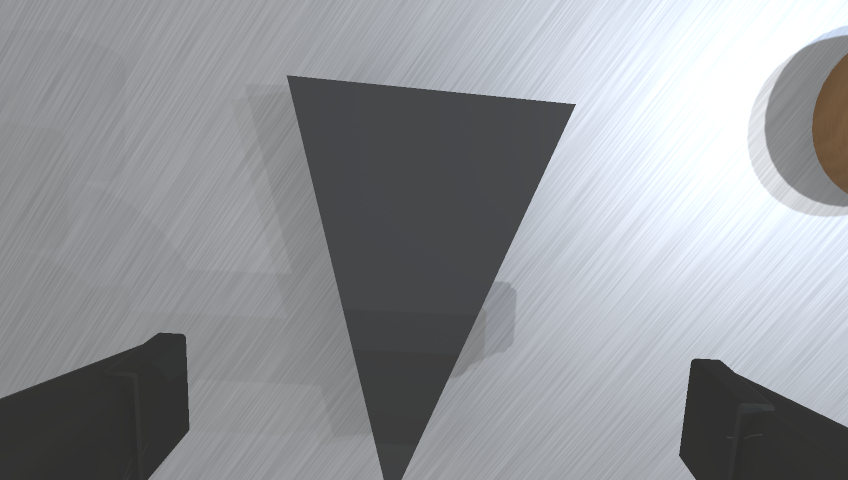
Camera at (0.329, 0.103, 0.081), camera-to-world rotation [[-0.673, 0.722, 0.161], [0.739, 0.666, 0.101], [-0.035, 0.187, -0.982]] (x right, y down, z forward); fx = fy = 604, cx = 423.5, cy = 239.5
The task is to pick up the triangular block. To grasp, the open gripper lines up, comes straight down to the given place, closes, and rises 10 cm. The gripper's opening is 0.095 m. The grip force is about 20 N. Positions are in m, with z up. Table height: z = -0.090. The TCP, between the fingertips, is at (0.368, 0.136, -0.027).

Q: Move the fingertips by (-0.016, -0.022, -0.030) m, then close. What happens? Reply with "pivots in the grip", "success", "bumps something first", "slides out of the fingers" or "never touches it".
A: success

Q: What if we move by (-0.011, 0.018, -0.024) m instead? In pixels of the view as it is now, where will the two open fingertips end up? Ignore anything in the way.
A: (320, 355) and (734, 376)

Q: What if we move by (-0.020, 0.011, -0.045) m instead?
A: (336, 285) and (701, 302)
